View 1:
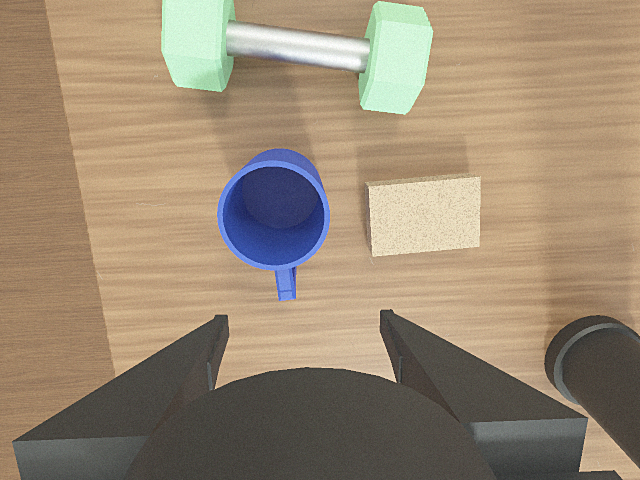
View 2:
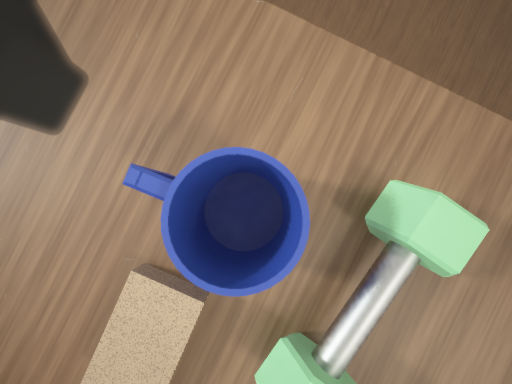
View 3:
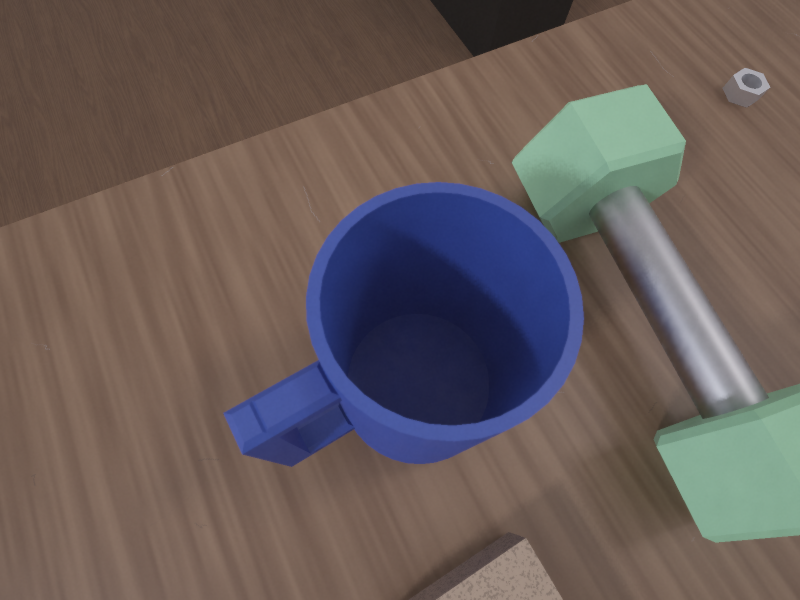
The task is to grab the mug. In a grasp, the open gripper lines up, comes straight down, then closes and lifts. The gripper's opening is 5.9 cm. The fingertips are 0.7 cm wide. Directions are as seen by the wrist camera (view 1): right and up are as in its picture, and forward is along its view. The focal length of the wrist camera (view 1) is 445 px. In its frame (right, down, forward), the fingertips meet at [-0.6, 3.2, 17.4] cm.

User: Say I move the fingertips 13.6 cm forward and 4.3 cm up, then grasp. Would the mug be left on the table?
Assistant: No.

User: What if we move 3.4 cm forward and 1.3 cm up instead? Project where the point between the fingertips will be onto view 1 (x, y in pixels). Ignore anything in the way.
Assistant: [307, 281]

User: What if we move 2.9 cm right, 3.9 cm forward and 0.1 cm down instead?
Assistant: [368, 310]
